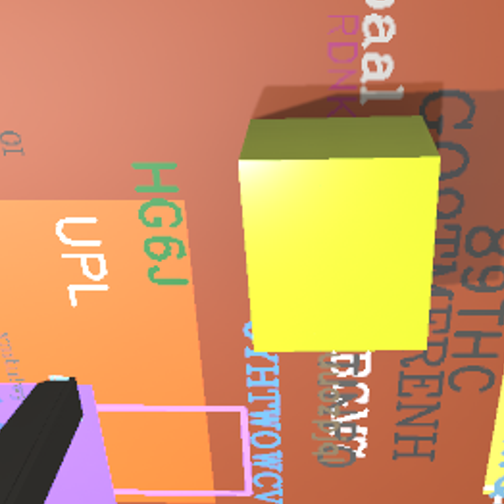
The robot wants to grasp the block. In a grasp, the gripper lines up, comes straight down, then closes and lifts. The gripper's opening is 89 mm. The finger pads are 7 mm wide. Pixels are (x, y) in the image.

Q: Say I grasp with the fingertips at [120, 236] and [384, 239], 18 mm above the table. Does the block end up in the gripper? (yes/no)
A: no
